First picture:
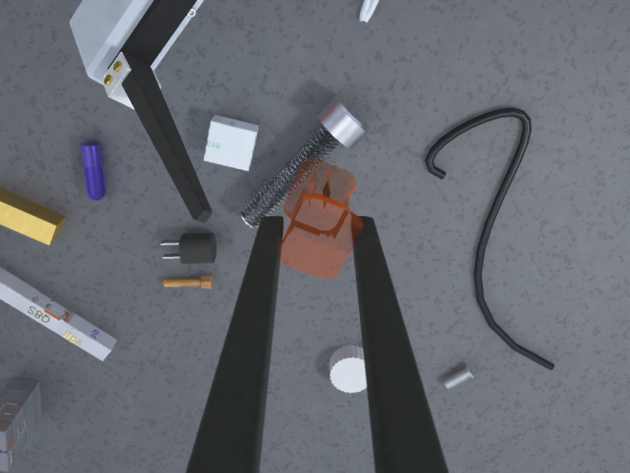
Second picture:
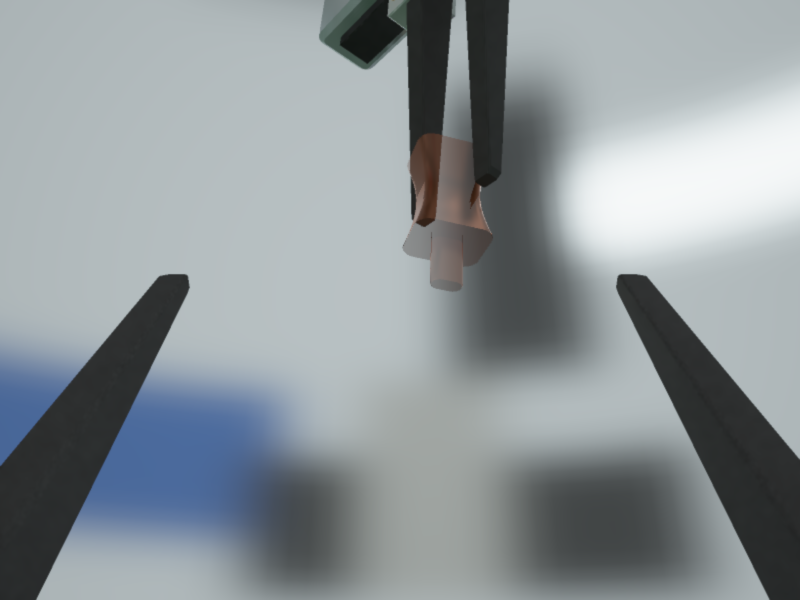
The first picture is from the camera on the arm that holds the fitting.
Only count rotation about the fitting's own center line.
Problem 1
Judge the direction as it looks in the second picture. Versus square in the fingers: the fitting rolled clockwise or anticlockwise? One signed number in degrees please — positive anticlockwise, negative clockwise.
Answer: +24
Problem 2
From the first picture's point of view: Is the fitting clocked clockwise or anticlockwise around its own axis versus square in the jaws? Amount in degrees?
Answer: 24° clockwise
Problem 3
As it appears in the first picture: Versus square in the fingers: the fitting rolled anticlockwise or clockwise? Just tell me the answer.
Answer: clockwise
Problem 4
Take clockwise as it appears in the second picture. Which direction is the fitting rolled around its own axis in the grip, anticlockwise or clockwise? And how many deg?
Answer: 24° anticlockwise
